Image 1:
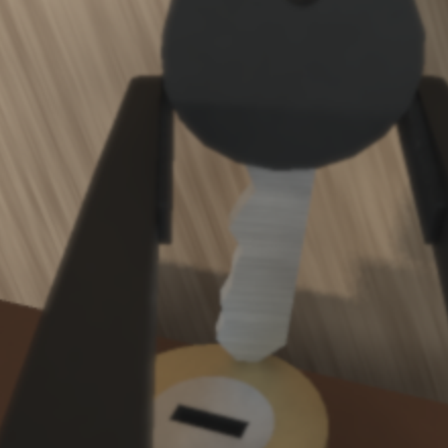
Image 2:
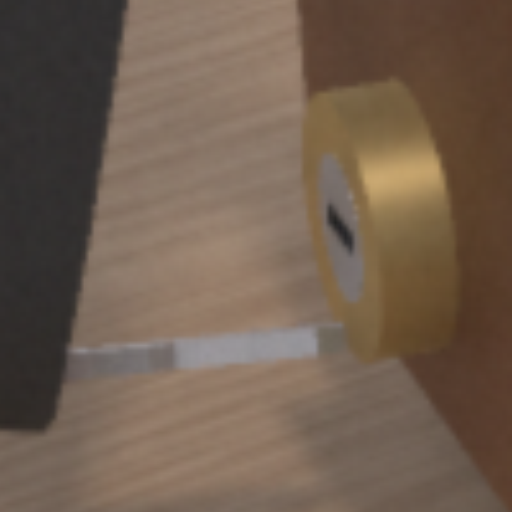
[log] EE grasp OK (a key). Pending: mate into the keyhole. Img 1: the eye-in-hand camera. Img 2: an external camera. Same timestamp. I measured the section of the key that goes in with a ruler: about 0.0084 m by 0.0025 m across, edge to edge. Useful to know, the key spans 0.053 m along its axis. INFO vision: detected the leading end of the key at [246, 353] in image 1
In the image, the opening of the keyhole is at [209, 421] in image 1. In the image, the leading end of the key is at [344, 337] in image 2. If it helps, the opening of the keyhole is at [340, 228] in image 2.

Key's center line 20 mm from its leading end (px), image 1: [266, 217]
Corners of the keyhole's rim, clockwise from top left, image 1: [178, 403], [249, 422], [241, 439], [168, 420]
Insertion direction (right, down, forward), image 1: [0.06, 0.91, 0.41]
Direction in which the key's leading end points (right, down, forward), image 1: [-0.08, 0.88, 0.47]
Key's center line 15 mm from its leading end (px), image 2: [188, 353]
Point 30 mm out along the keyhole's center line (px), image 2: [32, 284]
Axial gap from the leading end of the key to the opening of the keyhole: 0.4 mm
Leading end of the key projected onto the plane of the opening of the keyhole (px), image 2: [348, 336]
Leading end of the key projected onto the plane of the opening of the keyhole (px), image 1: [246, 356]
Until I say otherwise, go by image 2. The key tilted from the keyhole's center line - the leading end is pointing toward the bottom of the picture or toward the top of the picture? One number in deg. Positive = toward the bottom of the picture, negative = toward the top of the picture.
5
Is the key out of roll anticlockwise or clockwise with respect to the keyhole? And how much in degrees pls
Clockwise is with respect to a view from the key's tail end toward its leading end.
Anticlockwise, 23°
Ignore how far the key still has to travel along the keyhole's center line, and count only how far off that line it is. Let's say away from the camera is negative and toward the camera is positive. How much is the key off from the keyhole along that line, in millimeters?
-5.3 mm
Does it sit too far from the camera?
Yes.
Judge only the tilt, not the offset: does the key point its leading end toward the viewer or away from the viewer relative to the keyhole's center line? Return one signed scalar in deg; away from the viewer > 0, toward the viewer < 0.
-8
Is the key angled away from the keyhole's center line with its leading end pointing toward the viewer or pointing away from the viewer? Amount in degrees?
Toward, 8°
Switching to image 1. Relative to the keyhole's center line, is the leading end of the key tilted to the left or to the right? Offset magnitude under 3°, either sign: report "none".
Left
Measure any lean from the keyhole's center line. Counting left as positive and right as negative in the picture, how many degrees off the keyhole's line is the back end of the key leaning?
-8°
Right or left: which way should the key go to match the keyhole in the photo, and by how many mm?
Left, 4.8 mm
